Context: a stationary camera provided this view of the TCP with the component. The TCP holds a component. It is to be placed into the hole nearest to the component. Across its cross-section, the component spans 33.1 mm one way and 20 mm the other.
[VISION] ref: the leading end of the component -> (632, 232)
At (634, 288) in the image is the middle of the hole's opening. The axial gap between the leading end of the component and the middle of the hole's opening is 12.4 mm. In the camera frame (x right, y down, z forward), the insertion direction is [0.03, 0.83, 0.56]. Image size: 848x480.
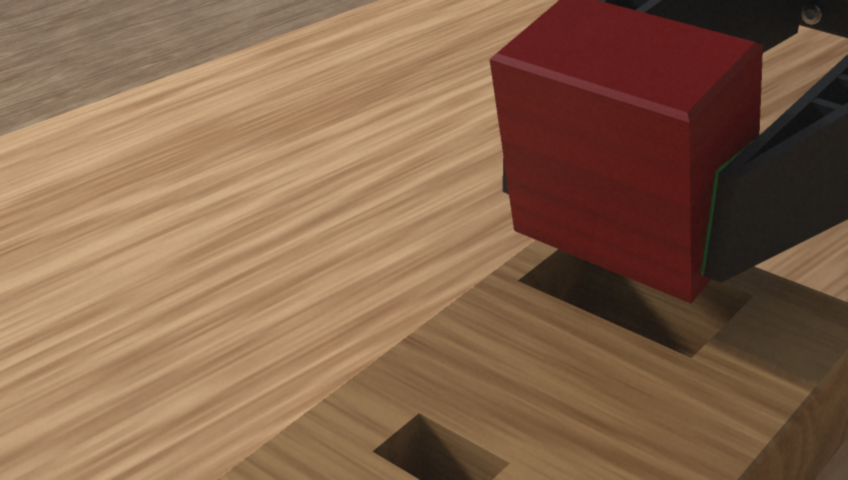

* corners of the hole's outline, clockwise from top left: (517, 280), (585, 228), (753, 295), (691, 358)
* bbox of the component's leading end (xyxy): [521, 171, 748, 302]
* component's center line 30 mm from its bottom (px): (624, 80)
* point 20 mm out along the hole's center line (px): (642, 187)
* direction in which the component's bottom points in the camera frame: [0.15, 0.74, 0.66]
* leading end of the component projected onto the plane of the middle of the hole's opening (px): (627, 293)
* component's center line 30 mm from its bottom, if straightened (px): (645, 64)
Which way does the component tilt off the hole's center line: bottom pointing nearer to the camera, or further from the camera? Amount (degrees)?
further, 9°
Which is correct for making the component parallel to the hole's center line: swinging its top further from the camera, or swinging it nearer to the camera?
further
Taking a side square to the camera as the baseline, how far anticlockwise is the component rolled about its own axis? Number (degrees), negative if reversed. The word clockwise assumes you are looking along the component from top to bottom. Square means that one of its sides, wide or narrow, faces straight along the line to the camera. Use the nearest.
-34
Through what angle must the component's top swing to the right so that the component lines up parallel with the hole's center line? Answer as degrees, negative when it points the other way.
+5
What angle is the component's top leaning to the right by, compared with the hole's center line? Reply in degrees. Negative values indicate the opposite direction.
-5
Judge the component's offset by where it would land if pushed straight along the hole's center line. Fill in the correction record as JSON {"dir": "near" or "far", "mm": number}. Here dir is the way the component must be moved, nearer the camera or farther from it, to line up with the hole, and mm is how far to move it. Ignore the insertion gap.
{"dir": "far", "mm": 2}
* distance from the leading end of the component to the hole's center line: 2 mm
